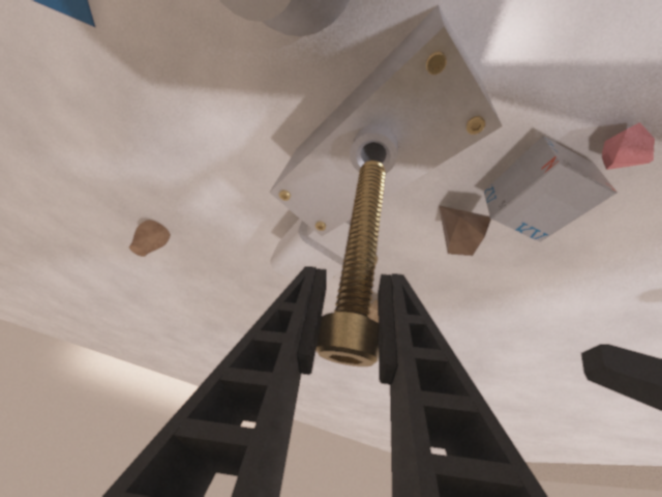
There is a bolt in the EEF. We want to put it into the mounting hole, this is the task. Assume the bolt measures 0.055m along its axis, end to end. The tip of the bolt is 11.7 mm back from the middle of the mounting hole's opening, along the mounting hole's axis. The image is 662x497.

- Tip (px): x=372, y=170
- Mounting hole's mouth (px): x=373, y=156
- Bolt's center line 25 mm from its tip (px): x=363, y=236
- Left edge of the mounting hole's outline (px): x=360, y=153
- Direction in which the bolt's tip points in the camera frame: [0.18, -0.82, 0.54]
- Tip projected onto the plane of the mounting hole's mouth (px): x=376, y=151
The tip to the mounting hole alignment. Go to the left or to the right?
Left
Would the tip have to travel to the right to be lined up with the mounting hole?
No
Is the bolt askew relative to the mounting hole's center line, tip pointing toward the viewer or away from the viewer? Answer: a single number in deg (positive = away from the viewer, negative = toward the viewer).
-8
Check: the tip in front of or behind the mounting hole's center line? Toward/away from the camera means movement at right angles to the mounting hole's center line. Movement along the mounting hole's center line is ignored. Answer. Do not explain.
In front
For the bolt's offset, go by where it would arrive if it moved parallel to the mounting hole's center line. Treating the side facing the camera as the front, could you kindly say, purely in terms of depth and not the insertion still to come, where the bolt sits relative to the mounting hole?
In front of it
